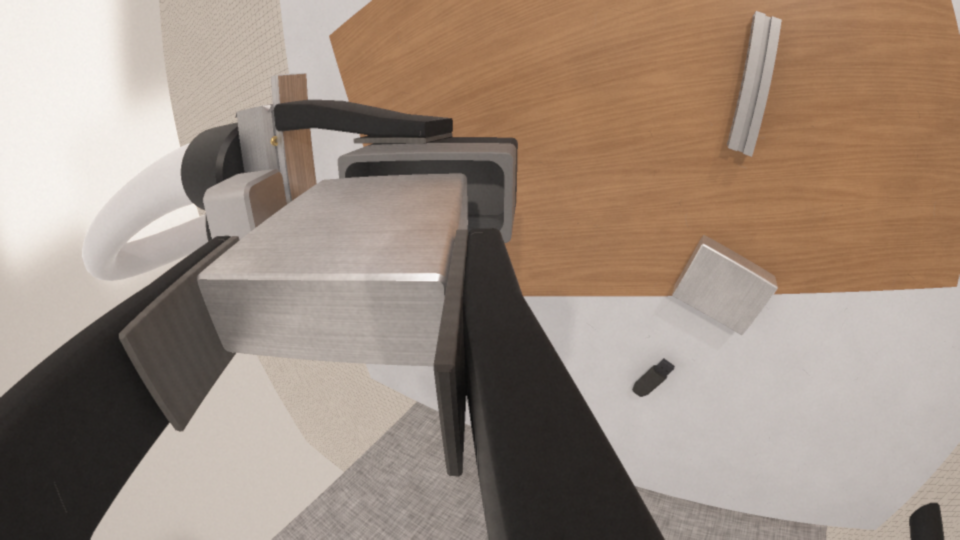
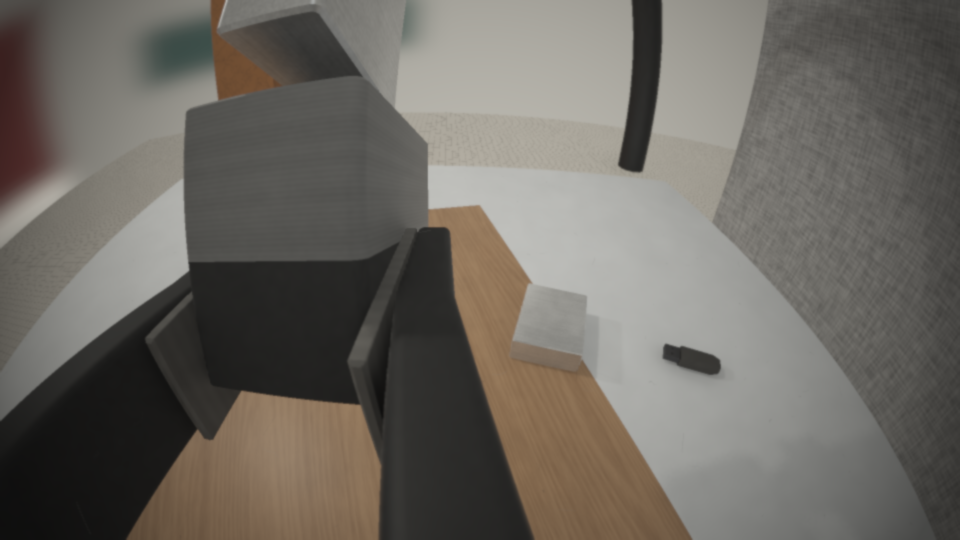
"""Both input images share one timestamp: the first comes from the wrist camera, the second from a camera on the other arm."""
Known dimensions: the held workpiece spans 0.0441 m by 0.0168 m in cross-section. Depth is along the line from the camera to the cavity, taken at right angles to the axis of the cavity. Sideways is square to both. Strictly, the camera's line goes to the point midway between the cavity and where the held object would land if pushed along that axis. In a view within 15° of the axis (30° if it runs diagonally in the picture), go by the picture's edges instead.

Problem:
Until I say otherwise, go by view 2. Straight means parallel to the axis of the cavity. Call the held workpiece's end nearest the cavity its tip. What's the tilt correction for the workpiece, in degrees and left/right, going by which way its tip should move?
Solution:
4° right
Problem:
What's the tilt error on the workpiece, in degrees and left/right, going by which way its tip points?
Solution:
4° left
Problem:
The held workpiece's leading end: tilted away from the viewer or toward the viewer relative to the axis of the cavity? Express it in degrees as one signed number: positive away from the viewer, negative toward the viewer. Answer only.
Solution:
-6
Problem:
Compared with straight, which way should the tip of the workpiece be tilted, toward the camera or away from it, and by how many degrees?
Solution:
Away from the camera, 6°
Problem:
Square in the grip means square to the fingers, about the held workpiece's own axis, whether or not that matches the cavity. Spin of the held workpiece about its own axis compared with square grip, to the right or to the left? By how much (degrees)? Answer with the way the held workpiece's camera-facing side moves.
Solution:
0°
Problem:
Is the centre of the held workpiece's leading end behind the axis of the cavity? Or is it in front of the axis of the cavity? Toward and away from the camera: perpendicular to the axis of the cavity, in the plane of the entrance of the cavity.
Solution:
in front
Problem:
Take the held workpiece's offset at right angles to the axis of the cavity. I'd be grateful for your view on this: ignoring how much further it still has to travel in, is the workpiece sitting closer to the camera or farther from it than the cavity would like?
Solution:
closer
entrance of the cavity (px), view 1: (421, 197)
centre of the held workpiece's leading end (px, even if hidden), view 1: (392, 202)
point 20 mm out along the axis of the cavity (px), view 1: (399, 218)
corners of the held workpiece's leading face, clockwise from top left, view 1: (322, 181), (464, 175), (465, 226), (329, 229)
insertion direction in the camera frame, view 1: [0.13, -0.45, 0.89]
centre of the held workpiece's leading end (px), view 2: (323, 82)
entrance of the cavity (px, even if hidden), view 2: (337, 127)
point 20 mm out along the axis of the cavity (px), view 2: (342, 32)
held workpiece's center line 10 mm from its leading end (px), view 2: (330, 35)
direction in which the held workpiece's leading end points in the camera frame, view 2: [-0.02, 1.00, 0.06]
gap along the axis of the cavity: 7 mm
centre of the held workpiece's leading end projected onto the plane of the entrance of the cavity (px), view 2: (321, 120)
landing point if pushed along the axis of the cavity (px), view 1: (399, 196)
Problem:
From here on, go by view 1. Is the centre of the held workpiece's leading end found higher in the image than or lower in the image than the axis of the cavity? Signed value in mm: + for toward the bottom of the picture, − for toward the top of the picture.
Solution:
0
